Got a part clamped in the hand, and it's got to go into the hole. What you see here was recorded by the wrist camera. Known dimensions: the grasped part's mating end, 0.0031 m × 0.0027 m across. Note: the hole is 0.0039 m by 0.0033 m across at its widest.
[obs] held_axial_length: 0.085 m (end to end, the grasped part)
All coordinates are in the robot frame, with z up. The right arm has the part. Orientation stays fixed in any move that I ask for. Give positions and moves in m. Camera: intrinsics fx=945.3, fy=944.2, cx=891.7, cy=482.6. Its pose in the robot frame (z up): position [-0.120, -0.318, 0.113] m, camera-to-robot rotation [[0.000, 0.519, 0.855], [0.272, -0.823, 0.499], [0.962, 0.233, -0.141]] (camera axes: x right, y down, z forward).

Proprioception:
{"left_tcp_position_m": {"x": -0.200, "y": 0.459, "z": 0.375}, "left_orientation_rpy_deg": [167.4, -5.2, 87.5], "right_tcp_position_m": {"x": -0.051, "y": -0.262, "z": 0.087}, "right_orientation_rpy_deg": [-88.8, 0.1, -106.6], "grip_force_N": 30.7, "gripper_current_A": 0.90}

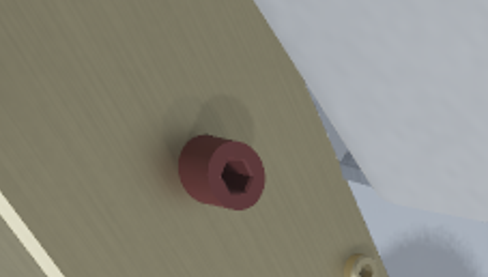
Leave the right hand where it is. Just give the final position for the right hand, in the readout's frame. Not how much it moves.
{"x": -0.051, "y": -0.262, "z": 0.087}
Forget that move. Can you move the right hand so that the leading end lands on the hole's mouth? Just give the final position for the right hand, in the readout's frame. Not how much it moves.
{"x": -0.041, "y": -0.258, "z": 0.065}
